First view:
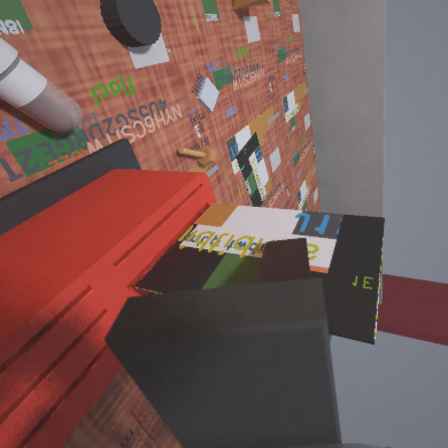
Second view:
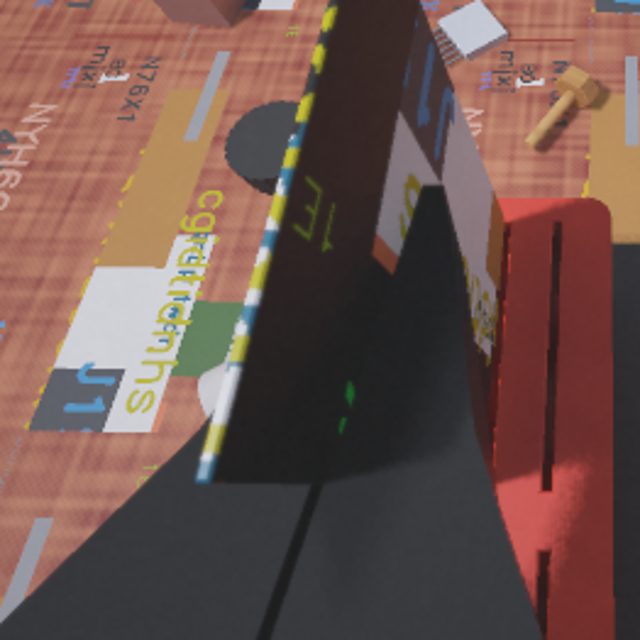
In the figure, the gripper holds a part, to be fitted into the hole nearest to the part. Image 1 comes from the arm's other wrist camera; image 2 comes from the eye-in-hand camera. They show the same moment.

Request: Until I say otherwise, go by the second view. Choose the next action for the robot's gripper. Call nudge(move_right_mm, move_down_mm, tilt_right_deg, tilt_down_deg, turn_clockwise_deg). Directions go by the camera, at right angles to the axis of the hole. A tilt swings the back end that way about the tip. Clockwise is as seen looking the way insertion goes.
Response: nudge(0.4, 0.0, 0, 0, 0)
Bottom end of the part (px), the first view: (180, 238)
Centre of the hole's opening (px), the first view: (175, 238)
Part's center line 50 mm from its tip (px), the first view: (283, 253)
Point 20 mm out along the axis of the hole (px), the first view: (212, 243)
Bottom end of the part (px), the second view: (492, 339)
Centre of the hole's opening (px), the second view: (496, 342)
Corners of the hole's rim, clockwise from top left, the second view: (502, 223), (510, 223), (490, 487), (480, 487)
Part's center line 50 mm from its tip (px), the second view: (427, 256)
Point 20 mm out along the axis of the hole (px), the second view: (478, 318)
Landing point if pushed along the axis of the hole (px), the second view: (495, 342)
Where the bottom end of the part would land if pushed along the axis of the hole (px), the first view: (175, 237)
